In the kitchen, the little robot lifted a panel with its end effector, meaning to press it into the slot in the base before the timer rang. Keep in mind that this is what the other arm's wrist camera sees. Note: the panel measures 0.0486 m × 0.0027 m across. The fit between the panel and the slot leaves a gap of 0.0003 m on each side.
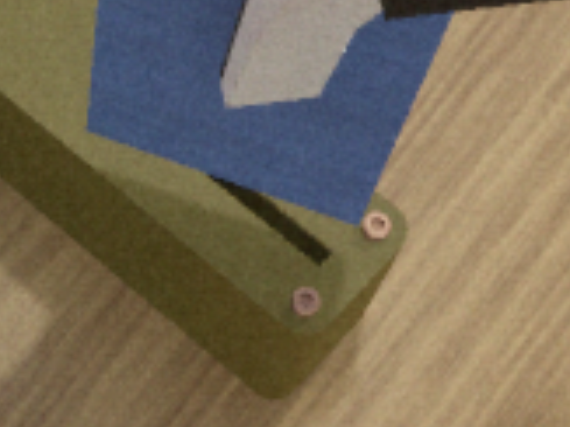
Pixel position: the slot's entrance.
[217, 170]
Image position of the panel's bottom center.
[223, 172]
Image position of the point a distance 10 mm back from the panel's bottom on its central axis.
[230, 142]
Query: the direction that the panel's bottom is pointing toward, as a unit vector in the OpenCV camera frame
[0.01, 0.31, 0.95]
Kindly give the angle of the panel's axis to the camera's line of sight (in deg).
30
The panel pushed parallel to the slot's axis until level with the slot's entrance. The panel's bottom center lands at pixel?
[216, 195]
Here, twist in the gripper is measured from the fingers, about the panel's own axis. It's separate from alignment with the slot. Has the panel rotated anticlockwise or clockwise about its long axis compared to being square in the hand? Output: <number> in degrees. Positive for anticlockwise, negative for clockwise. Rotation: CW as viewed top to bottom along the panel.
-31
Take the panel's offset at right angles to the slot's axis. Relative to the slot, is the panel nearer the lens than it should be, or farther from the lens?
Nearer
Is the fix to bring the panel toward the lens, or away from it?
Away from the lens, 4.7 mm.
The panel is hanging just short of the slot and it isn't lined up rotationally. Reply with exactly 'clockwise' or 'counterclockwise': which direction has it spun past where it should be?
counterclockwise
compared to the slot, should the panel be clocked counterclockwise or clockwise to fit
clockwise
